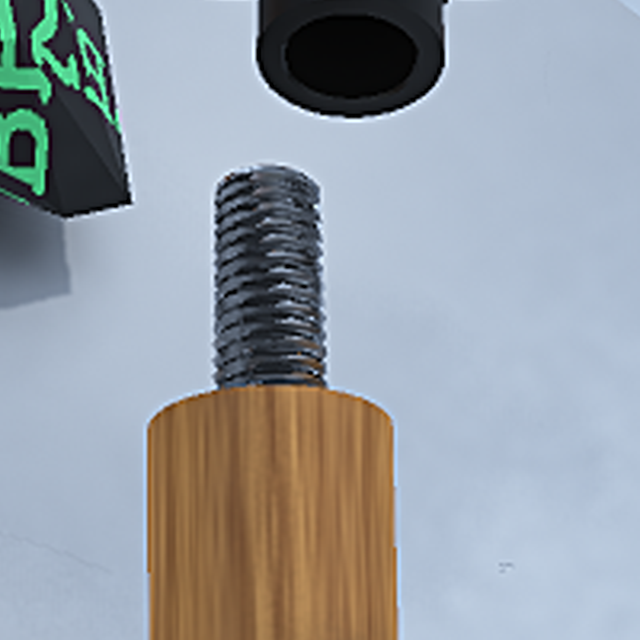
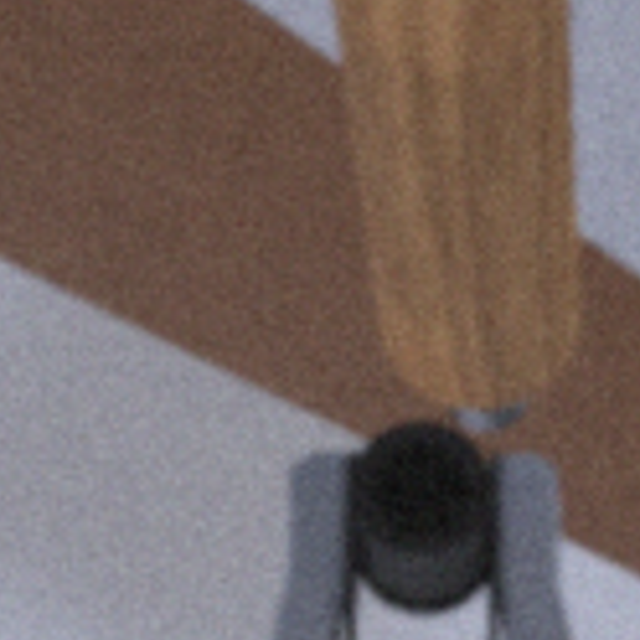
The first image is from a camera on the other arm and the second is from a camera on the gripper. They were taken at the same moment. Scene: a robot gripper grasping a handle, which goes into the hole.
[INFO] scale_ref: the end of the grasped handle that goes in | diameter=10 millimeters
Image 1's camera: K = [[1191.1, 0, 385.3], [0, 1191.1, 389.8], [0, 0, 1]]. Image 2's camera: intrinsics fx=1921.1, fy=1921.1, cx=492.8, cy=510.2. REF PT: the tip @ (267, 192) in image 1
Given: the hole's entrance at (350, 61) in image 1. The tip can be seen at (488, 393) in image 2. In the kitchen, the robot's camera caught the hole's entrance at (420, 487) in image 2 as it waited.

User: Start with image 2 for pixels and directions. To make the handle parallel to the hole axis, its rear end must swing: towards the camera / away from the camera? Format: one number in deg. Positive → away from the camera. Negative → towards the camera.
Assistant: -1

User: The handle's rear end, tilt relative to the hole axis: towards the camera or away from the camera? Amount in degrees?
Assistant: Away, 1°

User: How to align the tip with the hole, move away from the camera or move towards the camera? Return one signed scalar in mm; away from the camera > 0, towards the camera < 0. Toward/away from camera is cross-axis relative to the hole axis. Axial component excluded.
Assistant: -9.0

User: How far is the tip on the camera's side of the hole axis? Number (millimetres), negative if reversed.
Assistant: -9.0

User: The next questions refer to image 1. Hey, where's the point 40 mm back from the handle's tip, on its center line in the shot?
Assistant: (274, 623)

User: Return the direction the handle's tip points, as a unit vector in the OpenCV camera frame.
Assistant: [-0.05, -0.93, 0.38]

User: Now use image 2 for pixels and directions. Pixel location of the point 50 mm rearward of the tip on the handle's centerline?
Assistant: (470, 206)

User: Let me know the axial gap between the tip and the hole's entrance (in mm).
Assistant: 7.5 mm

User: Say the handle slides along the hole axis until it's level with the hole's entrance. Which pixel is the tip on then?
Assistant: (487, 413)

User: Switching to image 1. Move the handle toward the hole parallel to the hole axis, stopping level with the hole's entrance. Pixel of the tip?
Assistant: (270, 124)

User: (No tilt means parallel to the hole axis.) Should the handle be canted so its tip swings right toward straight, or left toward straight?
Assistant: Right

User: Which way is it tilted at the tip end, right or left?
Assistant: left
